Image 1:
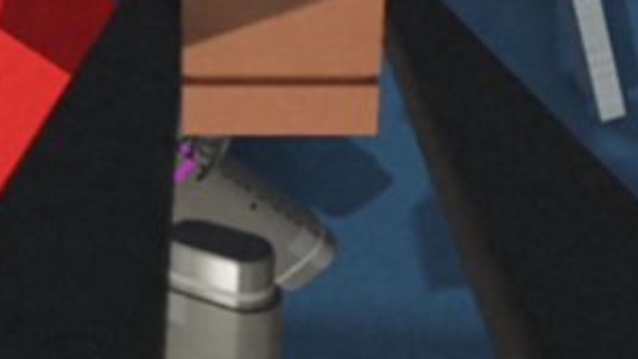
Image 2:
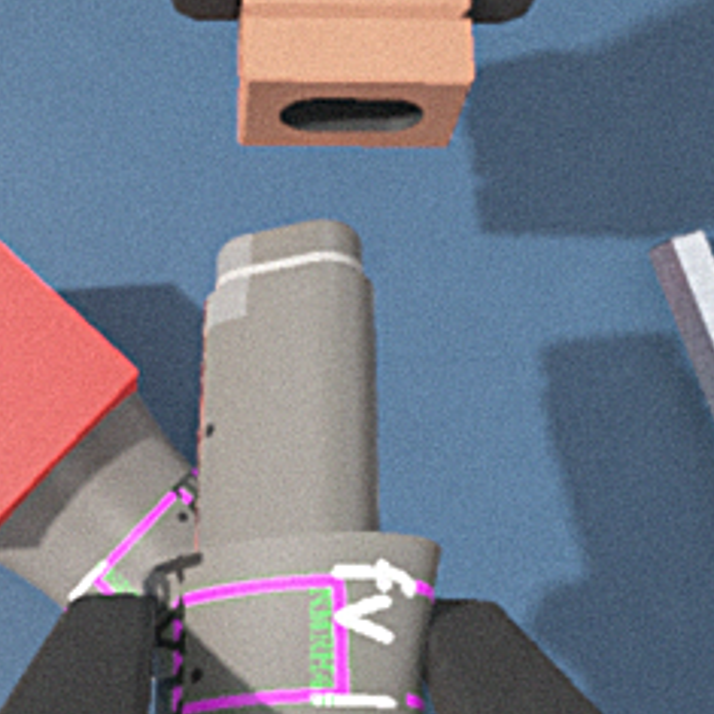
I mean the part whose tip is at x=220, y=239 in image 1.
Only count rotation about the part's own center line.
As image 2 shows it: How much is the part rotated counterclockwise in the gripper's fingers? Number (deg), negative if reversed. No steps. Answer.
+26
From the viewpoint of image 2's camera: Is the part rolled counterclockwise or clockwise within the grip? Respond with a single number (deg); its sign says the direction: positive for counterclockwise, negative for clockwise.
+26
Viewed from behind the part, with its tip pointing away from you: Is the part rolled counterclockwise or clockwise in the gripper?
Counterclockwise
